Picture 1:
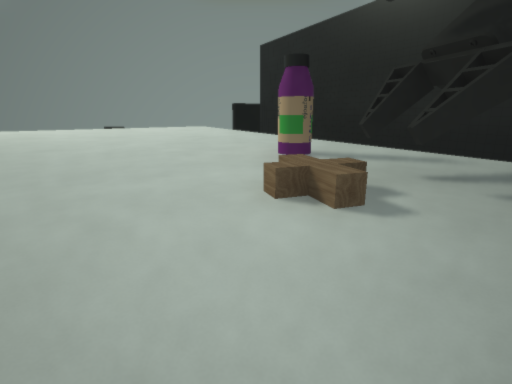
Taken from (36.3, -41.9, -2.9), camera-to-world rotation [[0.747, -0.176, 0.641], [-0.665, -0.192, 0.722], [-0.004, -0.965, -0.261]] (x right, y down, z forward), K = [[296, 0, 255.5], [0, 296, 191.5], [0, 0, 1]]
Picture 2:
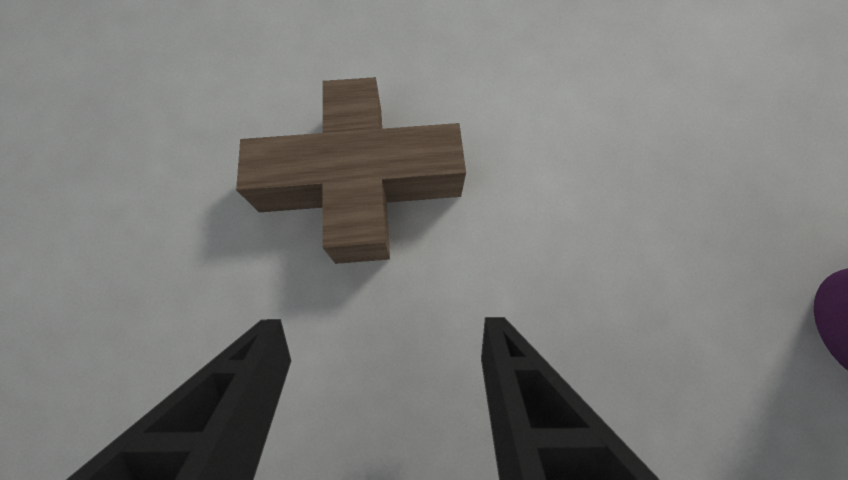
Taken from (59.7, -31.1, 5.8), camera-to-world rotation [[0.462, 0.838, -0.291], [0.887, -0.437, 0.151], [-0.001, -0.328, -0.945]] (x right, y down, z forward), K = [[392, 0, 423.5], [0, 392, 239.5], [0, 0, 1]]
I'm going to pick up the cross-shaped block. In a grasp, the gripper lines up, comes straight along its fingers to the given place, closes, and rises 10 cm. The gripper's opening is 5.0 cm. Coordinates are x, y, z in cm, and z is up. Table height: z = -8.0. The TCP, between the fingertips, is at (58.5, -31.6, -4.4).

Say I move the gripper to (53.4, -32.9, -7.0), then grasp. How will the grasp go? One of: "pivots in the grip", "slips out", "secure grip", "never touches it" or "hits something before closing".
hits something before closing

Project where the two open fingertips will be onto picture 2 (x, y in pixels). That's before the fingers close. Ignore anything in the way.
(221, 231) and (364, 230)

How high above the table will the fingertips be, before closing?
1.0 cm

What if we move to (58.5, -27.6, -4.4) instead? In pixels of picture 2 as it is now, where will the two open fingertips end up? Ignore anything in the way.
(425, 270) and (610, 268)

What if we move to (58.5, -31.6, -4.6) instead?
(288, 341) and (481, 339)

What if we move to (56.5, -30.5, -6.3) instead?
(315, 271) and (471, 270)
